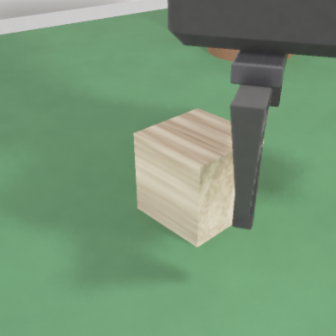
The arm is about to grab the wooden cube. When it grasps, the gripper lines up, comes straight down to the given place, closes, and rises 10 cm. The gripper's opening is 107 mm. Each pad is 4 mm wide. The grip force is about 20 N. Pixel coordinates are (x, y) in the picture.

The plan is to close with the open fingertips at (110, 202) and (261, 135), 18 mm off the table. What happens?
It's held firmly, and lifts cleanly.
